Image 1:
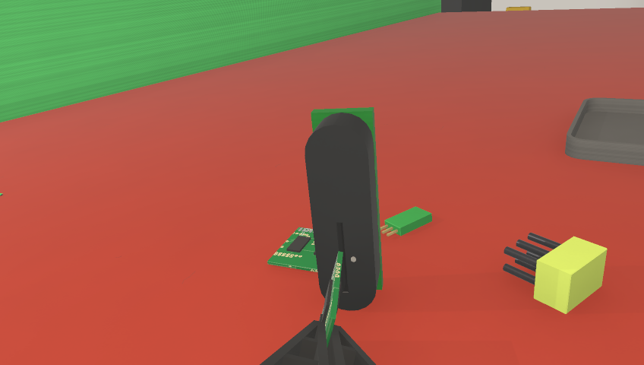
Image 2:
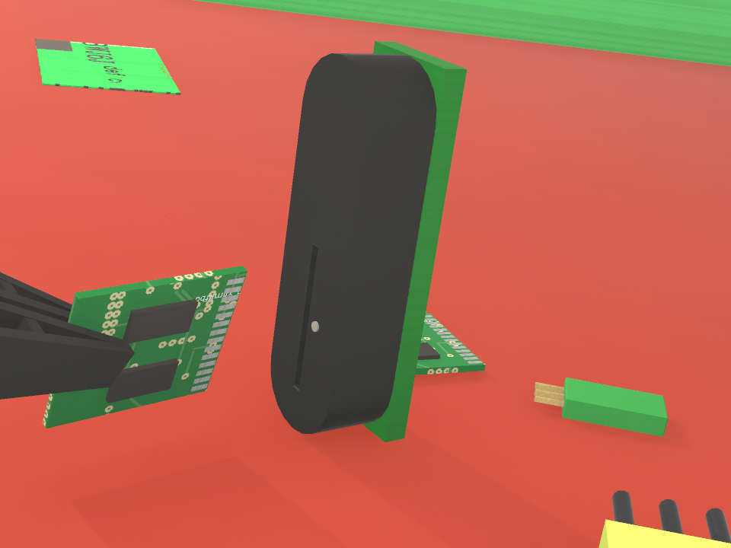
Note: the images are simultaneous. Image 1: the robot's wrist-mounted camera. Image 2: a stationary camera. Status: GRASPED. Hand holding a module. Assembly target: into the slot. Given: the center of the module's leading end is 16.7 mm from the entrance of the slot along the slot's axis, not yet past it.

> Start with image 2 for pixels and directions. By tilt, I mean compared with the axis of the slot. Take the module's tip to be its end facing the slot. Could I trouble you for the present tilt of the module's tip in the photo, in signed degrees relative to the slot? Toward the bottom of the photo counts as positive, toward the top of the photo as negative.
-3°
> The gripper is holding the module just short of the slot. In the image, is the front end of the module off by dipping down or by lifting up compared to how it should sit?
up
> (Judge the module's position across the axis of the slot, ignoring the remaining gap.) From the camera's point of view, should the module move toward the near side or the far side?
Toward the near side.
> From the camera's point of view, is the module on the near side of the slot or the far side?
The far side.
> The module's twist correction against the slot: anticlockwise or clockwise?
The twist correction is anticlockwise.
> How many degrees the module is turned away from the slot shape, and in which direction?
17° clockwise
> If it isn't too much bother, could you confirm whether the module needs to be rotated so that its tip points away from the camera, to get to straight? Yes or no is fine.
No
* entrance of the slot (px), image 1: (342, 258)
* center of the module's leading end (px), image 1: (331, 287)
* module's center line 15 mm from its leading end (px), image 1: (327, 315)
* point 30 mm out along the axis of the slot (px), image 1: (326, 309)
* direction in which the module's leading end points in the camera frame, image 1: [0.09, -0.39, 0.91]
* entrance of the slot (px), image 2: (304, 318)
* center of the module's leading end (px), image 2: (224, 330)
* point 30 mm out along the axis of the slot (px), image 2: (162, 337)
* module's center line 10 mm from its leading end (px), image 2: (179, 339)
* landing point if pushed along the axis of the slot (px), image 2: (301, 319)
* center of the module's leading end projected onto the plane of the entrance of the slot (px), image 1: (339, 260)
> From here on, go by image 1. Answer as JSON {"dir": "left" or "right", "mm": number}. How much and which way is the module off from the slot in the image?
{"dir": "left", "mm": 1}
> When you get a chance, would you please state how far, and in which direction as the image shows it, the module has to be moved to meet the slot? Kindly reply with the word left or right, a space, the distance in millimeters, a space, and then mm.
right 1 mm
